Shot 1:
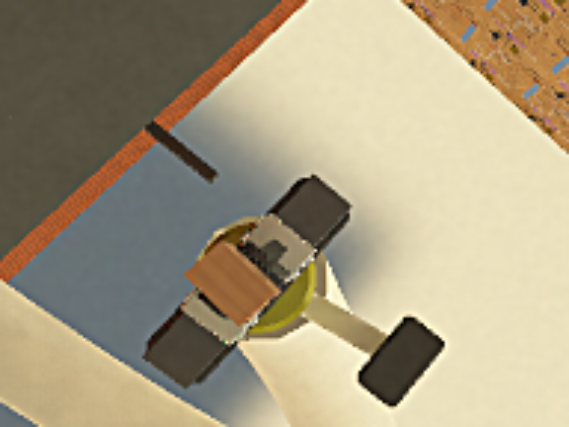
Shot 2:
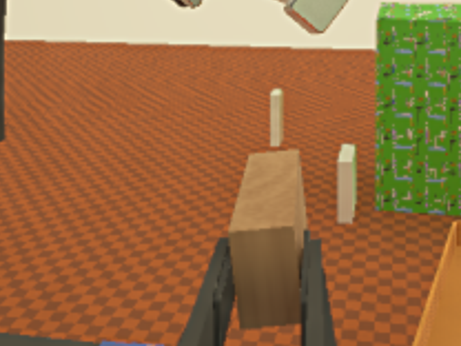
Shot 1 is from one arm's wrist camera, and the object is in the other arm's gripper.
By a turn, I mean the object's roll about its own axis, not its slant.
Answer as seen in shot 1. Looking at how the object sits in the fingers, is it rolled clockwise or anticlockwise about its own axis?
clockwise
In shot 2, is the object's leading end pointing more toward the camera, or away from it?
away
